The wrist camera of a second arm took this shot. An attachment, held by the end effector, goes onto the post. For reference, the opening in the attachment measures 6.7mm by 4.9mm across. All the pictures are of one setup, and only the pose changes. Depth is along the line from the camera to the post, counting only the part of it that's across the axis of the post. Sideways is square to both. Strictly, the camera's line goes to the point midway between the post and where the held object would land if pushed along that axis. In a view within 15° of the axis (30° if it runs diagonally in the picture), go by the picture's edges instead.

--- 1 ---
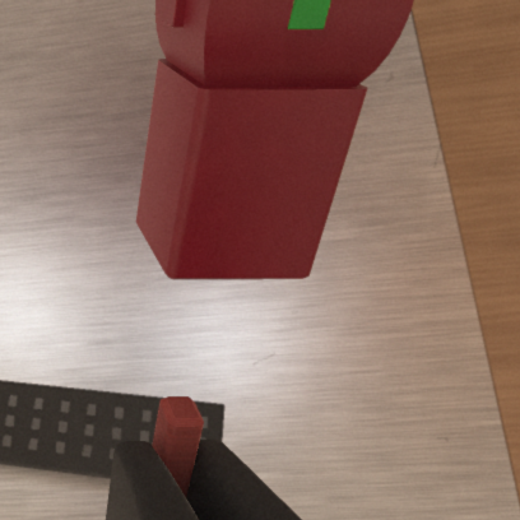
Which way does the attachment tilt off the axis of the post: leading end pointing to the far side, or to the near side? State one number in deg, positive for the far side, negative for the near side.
0
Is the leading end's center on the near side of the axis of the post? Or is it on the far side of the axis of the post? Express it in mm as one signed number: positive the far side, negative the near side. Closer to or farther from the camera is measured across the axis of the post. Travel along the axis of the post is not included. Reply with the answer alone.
0
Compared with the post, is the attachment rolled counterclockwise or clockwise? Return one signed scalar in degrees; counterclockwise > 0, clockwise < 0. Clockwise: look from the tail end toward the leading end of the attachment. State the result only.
0
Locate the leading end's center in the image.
(215, 248)
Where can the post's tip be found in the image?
(182, 406)
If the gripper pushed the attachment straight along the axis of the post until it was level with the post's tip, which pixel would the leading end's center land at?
(182, 406)
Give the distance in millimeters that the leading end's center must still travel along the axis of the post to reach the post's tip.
22 mm

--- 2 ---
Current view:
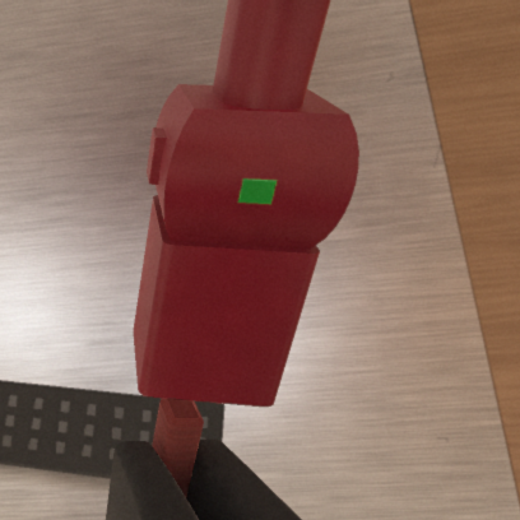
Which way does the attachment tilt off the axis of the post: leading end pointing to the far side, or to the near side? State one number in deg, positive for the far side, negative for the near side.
-2
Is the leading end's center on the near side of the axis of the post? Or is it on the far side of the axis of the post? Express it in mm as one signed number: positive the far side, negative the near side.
-2
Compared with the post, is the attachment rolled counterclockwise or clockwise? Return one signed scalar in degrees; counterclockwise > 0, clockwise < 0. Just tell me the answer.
-10
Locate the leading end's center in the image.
(196, 365)
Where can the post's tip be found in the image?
(182, 406)
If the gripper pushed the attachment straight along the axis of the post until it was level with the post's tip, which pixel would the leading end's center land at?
(186, 416)
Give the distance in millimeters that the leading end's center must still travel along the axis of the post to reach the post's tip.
8 mm

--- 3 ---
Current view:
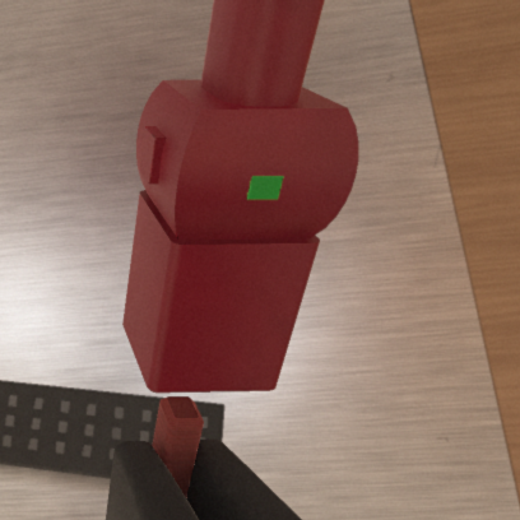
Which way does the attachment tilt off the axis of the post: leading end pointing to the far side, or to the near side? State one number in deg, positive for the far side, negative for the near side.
0
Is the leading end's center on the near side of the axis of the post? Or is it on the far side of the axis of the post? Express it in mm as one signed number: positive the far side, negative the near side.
0
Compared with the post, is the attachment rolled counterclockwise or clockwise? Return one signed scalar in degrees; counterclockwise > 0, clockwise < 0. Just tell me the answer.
0
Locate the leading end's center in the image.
(193, 354)
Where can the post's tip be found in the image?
(182, 406)
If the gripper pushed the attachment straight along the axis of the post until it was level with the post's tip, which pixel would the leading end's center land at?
(182, 406)
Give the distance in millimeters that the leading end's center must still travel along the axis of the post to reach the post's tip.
8 mm

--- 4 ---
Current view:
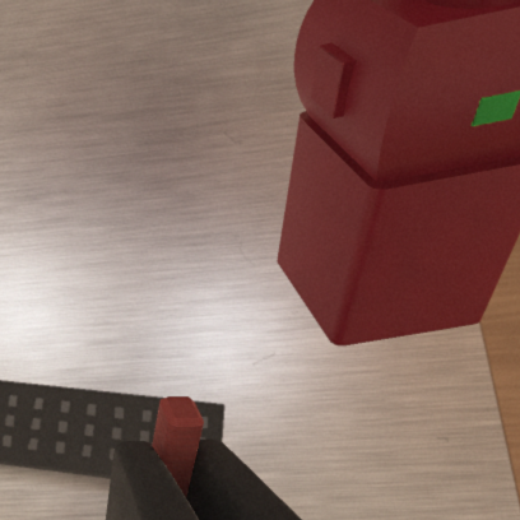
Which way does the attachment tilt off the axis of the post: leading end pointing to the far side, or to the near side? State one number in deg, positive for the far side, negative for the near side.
+13
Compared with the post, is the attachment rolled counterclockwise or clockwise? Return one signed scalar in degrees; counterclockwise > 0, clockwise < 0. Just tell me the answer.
+1
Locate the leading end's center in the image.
(369, 289)
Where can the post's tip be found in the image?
(182, 406)
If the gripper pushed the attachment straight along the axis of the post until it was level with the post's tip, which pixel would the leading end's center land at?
(322, 421)
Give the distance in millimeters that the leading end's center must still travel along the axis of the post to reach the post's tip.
19 mm

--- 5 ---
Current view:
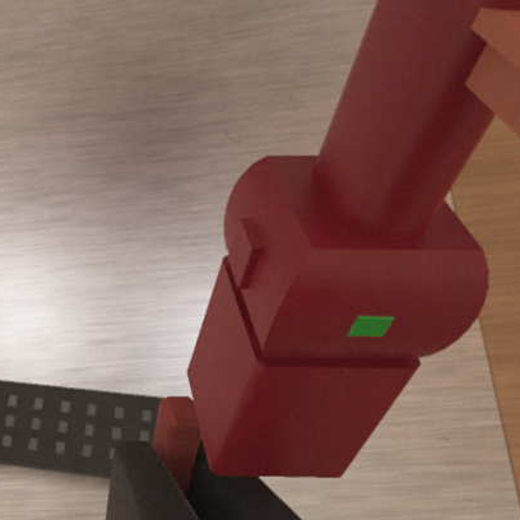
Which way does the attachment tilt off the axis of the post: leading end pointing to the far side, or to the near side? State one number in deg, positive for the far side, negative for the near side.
+13
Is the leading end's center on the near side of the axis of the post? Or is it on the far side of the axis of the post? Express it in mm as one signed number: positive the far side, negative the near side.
-3
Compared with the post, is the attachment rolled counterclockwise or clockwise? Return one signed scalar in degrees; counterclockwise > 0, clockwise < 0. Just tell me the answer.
-3
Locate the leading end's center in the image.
(259, 419)
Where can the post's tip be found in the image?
(182, 406)
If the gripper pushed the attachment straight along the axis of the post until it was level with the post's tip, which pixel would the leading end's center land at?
(253, 440)
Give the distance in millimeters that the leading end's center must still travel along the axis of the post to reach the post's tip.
3 mm

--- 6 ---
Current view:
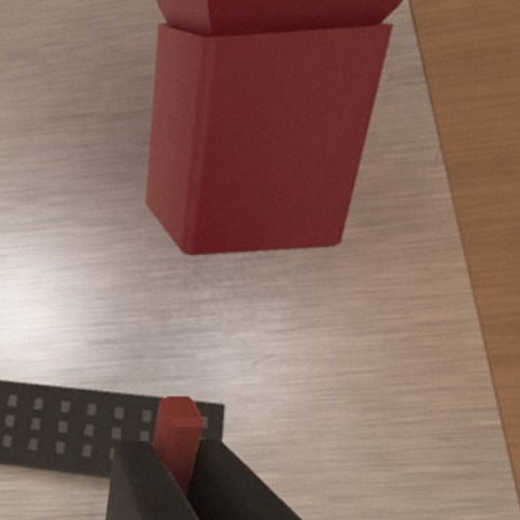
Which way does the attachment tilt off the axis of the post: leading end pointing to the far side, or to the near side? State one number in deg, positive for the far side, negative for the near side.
-1
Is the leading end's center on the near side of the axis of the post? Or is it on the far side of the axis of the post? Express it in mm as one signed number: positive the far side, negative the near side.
-4
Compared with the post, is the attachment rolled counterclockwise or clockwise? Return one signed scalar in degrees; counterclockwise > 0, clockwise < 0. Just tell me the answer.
0
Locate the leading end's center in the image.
(233, 223)
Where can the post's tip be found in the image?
(182, 406)
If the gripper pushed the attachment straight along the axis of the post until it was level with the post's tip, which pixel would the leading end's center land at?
(189, 426)
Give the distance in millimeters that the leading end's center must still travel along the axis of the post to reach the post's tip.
27 mm
